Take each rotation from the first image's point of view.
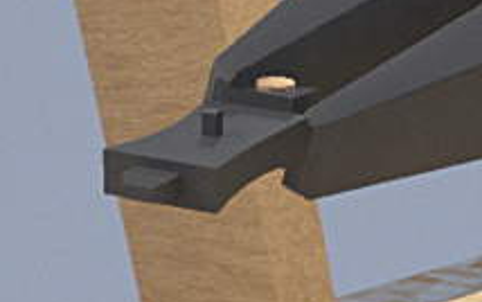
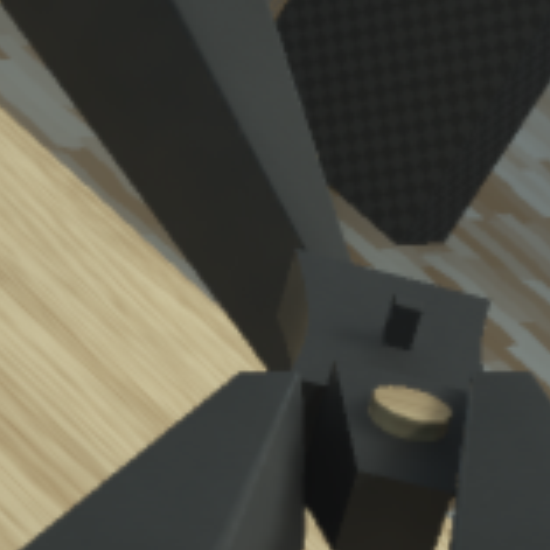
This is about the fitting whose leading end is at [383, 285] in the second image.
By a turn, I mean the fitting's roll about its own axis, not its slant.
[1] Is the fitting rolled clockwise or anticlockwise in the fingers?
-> anticlockwise

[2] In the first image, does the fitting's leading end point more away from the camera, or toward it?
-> toward

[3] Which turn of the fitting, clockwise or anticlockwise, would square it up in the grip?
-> clockwise
